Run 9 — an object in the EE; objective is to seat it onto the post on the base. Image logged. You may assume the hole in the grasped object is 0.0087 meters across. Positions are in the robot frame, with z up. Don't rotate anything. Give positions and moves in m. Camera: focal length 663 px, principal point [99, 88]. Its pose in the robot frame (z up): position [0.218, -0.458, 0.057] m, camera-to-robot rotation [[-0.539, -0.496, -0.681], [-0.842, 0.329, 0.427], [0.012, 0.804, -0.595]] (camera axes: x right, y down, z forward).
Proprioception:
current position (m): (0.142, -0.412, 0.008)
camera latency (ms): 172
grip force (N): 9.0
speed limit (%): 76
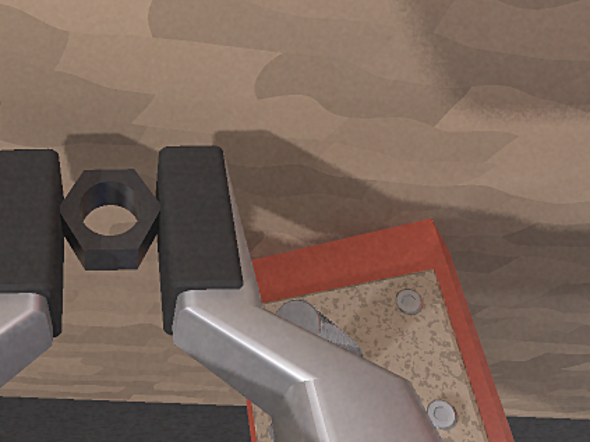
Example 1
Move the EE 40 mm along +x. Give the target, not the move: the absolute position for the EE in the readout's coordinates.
(0.182, -0.412, 0.008)

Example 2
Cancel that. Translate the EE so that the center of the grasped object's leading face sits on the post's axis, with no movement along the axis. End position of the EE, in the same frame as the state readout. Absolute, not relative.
(0.142, -0.429, 0.017)
